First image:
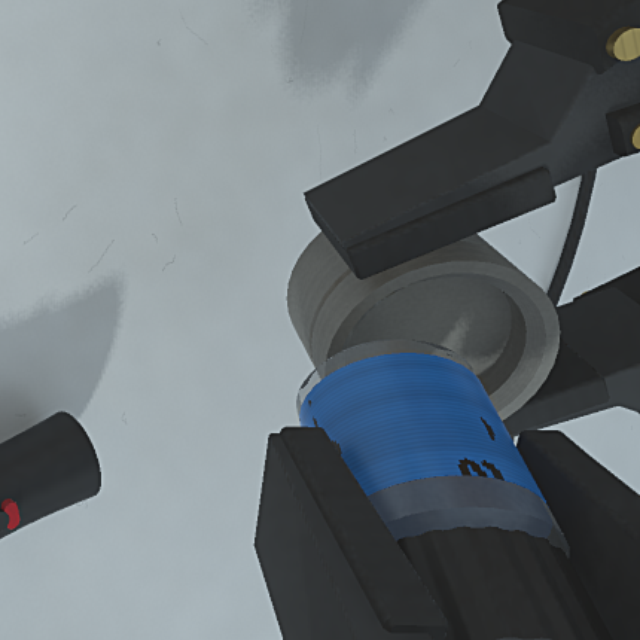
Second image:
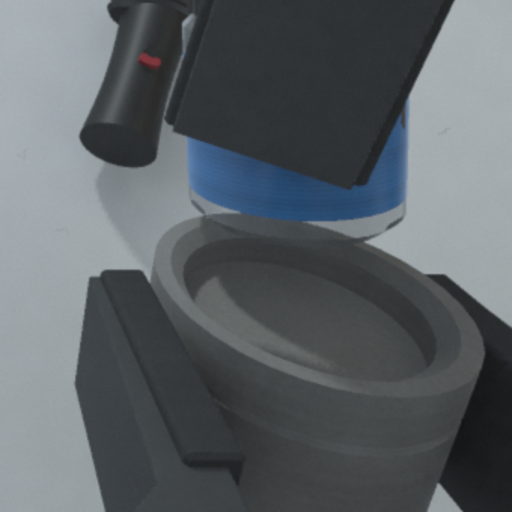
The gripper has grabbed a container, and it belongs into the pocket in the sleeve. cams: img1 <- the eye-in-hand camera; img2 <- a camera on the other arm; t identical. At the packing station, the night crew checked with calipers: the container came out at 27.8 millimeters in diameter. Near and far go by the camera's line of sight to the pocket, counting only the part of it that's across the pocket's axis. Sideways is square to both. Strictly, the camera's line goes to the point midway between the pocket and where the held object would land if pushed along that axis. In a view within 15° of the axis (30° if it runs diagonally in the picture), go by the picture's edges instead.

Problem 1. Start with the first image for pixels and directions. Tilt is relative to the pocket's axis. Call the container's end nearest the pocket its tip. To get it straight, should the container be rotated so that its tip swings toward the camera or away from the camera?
Away from the camera
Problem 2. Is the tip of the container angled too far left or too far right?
Too far right
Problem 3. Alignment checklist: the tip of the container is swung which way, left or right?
right
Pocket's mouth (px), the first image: (440, 358)
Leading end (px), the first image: (380, 388)
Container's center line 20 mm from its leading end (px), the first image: (425, 502)
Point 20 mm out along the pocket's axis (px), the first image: (509, 446)
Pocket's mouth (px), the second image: (304, 287)
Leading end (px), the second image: (290, 210)
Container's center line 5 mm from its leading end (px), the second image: (290, 179)
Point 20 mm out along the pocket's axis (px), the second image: (338, 152)
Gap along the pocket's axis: 5 mm
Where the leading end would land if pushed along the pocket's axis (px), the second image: (283, 240)
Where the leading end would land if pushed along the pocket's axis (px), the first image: (368, 369)
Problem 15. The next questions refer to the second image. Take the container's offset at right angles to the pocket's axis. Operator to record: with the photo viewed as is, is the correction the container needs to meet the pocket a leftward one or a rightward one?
Rightward
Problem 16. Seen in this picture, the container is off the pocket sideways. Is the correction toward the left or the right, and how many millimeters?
Toward the right, 4 mm
